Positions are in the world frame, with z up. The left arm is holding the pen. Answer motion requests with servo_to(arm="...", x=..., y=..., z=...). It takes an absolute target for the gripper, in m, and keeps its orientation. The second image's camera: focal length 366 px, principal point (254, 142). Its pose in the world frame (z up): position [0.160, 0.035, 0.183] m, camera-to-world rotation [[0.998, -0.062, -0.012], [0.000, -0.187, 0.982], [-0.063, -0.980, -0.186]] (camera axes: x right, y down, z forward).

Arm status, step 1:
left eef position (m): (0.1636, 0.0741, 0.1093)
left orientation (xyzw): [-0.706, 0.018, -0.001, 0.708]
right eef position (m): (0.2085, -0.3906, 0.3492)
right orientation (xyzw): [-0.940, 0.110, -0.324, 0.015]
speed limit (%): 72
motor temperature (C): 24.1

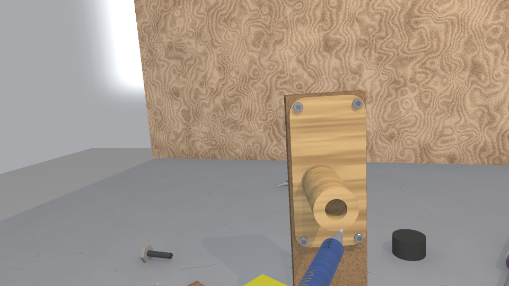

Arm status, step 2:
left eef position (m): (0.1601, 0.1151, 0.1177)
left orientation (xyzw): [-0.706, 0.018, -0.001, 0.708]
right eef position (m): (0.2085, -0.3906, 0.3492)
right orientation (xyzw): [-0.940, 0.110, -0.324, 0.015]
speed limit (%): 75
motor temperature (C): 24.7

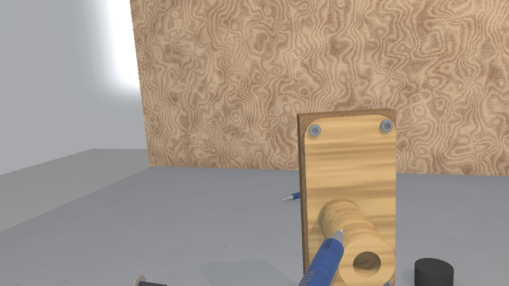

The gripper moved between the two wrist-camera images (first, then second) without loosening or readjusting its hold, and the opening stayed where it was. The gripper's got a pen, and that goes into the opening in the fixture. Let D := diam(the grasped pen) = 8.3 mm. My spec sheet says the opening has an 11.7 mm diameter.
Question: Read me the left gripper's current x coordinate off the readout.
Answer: 0.1601
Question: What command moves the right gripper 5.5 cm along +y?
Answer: servo_to(arm="right", x=0.2085, y=-0.3356, z=0.3492)
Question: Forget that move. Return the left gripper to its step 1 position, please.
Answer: servo_to(arm="left", x=0.1636, y=0.0741, z=0.1093)
